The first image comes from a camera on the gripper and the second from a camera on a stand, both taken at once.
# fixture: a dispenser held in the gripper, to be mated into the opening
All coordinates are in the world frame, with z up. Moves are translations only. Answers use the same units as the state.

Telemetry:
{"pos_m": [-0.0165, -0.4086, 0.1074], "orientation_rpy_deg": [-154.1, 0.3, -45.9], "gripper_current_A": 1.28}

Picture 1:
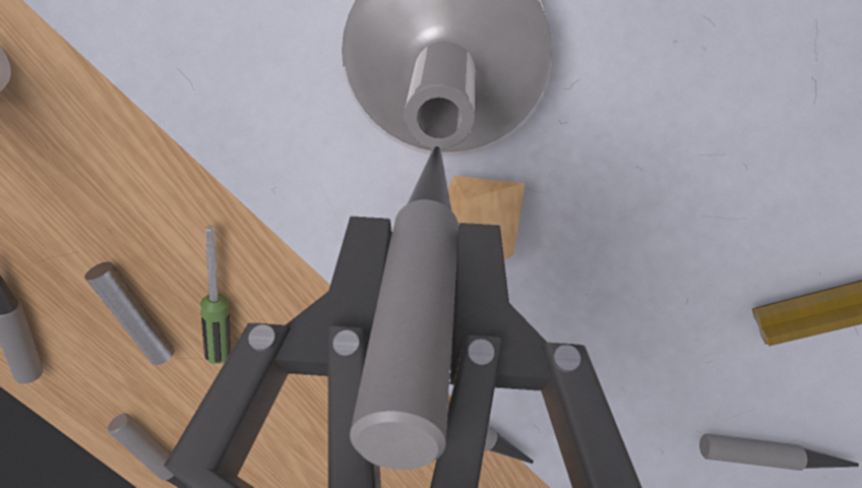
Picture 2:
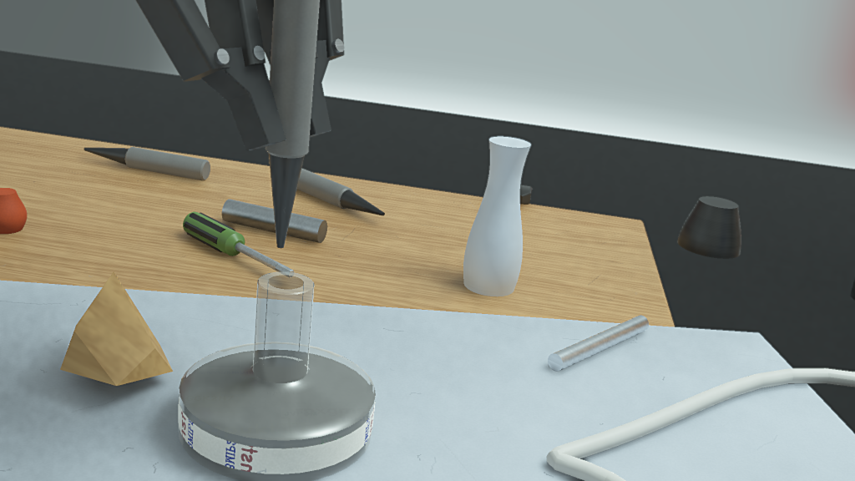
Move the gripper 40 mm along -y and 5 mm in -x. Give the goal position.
[-0.0215, -0.4486, 0.1074]

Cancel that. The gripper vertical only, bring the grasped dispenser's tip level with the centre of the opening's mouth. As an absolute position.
[-0.0165, -0.4086, 0.0955]
